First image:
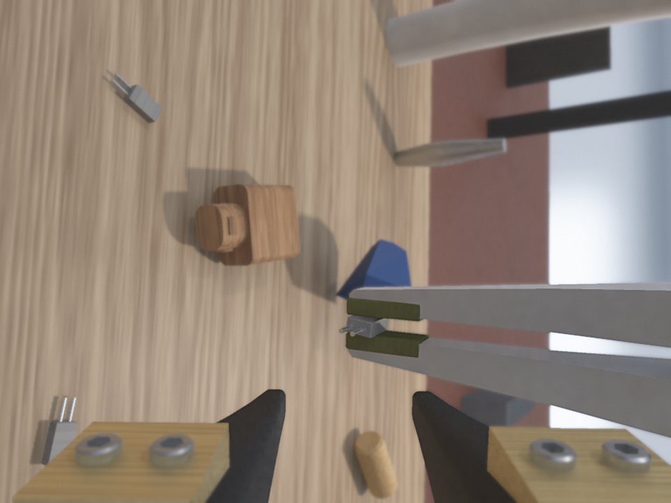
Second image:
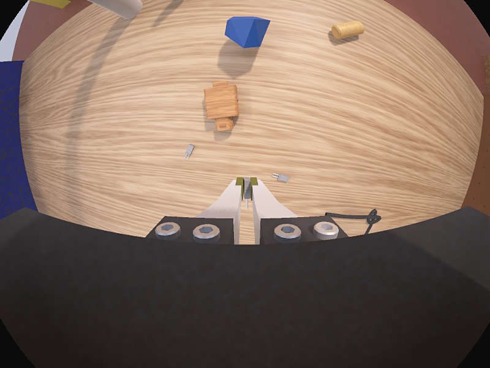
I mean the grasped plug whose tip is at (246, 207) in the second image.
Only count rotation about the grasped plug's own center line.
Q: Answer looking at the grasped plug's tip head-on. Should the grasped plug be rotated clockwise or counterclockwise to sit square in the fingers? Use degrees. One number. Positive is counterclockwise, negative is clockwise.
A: 8
